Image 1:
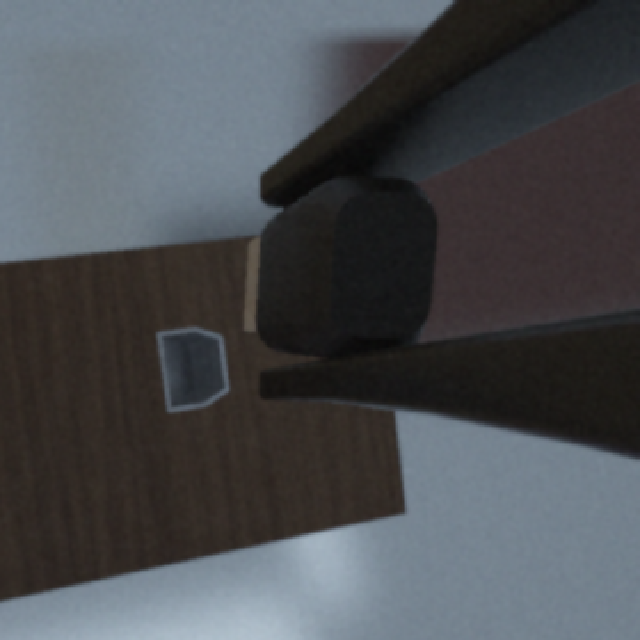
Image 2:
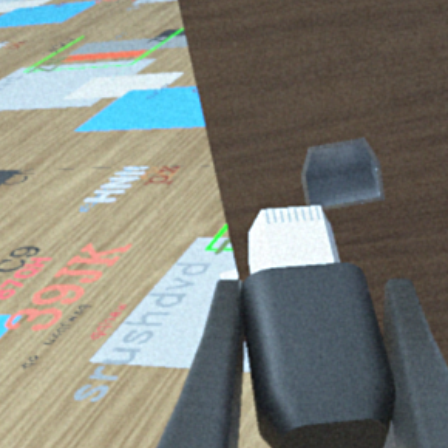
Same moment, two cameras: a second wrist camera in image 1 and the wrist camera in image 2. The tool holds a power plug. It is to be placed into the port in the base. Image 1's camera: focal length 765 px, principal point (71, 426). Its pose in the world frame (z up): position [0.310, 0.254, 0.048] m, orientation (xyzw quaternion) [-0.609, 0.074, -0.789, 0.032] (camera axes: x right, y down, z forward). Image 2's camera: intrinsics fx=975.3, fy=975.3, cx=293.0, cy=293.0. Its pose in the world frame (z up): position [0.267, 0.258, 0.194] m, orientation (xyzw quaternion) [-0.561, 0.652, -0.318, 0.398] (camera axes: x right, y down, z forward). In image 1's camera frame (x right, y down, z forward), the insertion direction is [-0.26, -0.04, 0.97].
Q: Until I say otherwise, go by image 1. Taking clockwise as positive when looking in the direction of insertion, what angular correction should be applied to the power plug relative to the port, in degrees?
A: -9°
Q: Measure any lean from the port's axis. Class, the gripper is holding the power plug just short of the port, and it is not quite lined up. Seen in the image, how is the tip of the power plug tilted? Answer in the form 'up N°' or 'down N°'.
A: up 2°
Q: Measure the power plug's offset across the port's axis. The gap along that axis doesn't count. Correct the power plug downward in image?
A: Yes
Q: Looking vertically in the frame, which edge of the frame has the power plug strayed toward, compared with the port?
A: The top edge
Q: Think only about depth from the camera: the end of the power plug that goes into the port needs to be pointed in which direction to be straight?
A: Toward the camera
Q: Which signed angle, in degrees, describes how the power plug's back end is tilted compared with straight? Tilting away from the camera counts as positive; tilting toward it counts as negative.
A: -18°
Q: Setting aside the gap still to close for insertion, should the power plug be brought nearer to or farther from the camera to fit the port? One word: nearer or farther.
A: nearer
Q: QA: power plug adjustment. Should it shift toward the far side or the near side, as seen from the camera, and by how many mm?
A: Near side, 4.1 mm
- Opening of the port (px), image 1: (194, 368)
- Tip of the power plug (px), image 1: (283, 288)
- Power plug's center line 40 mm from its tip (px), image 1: (362, 270)
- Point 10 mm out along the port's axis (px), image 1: (215, 366)
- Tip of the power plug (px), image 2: (289, 233)
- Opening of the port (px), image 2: (341, 175)
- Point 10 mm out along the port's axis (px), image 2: (346, 193)
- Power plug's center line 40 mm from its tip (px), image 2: (326, 408)
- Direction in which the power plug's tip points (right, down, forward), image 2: [-0.14, -0.71, 0.69]
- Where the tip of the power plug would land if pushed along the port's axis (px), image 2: (282, 168)
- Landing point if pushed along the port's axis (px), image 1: (203, 308)
